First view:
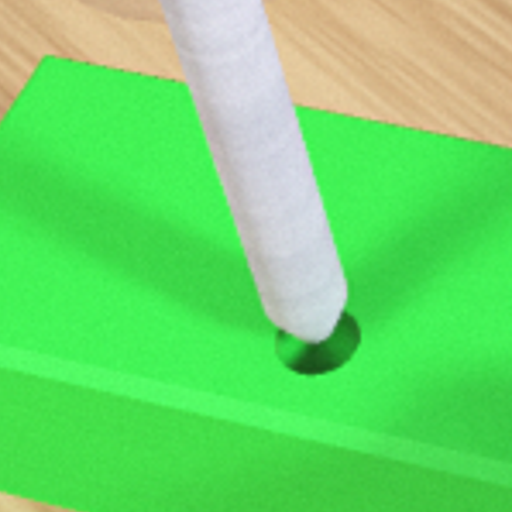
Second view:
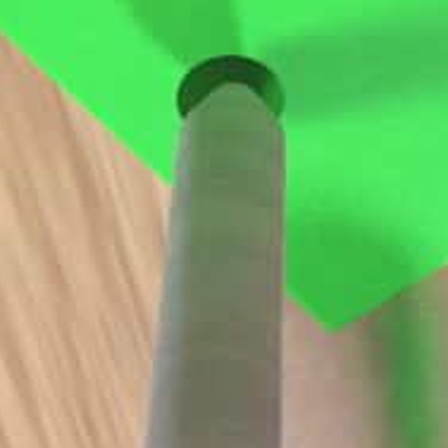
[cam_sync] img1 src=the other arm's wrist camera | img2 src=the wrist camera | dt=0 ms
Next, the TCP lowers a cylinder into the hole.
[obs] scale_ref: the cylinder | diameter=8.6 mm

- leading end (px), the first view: x=314, y=326
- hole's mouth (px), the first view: x=317, y=340
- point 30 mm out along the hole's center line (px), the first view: x=269, y=147
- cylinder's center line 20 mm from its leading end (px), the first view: x=275, y=204
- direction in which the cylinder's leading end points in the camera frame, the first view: [0.09, 0.70, 0.71]
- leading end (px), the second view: x=233, y=103
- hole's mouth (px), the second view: x=230, y=99
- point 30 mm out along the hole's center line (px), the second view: x=231, y=365
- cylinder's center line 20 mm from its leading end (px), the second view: x=224, y=269
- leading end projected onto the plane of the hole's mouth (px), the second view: x=233, y=93
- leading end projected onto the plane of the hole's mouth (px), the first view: x=316, y=334

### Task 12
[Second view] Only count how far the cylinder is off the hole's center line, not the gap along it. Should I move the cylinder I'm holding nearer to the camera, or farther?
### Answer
I should move it farther.

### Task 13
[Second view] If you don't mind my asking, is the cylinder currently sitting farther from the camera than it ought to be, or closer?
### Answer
closer

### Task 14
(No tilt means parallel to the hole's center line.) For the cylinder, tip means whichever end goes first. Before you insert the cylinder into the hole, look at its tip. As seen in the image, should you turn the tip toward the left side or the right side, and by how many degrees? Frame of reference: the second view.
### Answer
The left side, 2 degrees

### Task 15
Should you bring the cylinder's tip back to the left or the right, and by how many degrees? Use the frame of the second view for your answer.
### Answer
The left, 2°
